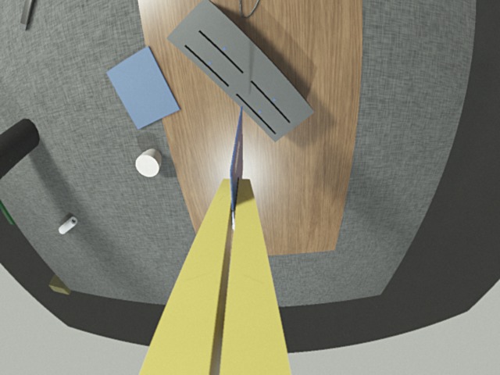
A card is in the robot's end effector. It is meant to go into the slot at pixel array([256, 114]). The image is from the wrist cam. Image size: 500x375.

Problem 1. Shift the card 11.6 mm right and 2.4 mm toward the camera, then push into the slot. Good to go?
Not yet. Turn the card 43 deg counterclockwise, as seen from its back end. Then make that move, and guide it straight in.

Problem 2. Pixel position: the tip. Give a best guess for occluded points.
(242, 139)

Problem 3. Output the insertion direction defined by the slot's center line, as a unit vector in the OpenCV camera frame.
[0.01, -0.59, 0.80]

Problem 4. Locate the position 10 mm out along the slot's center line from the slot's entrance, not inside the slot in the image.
(257, 118)

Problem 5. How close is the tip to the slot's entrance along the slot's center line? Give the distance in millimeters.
Hard to tell from this far: about 42 to 66 mm. A closer look would help.

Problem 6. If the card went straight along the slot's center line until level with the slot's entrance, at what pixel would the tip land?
(244, 116)

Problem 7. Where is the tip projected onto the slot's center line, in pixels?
(257, 136)
